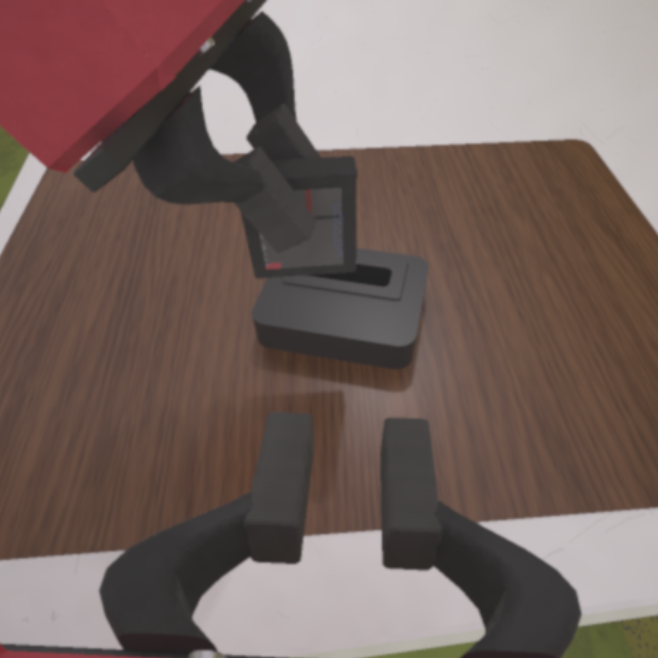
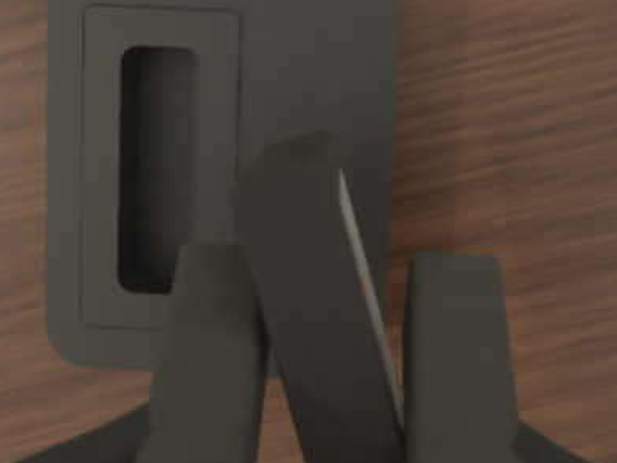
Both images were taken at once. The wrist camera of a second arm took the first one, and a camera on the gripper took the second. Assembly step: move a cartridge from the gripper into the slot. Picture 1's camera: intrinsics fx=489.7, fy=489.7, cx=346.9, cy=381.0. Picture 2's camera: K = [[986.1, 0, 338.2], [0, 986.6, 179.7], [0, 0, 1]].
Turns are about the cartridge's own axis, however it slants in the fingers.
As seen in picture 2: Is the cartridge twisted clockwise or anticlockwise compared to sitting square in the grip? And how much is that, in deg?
Anticlockwise, 18°
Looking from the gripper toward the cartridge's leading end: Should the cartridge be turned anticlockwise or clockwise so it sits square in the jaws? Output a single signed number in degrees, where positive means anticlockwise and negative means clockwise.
-18
